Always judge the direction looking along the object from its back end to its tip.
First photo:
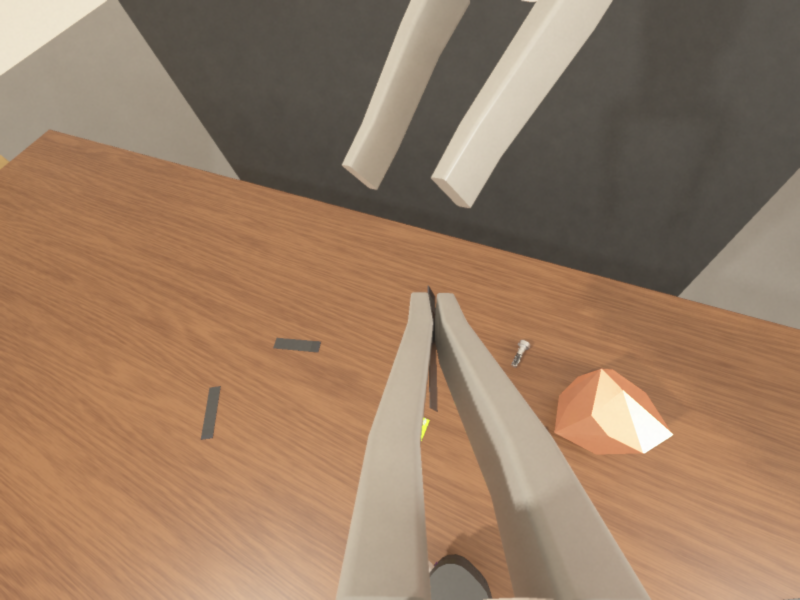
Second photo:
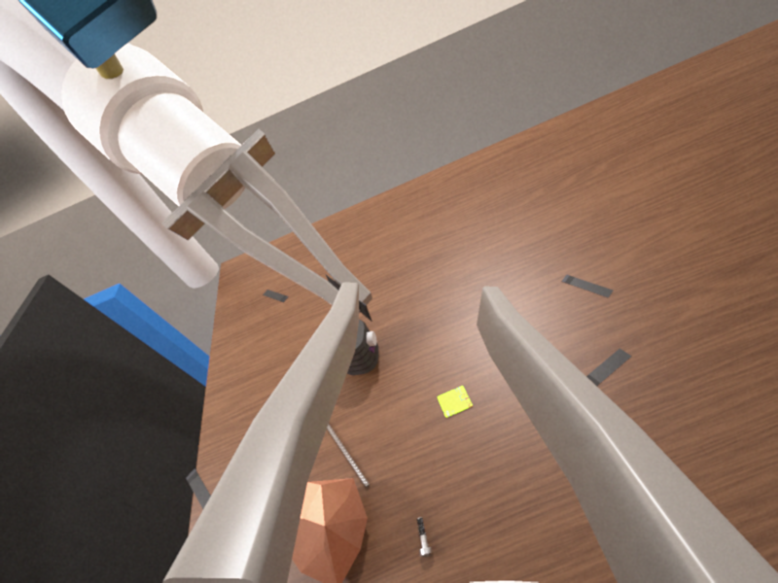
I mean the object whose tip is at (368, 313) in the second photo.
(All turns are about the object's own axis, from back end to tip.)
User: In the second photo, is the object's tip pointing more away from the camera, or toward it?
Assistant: toward
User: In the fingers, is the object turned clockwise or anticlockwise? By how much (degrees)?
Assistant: anticlockwise, 20 deg
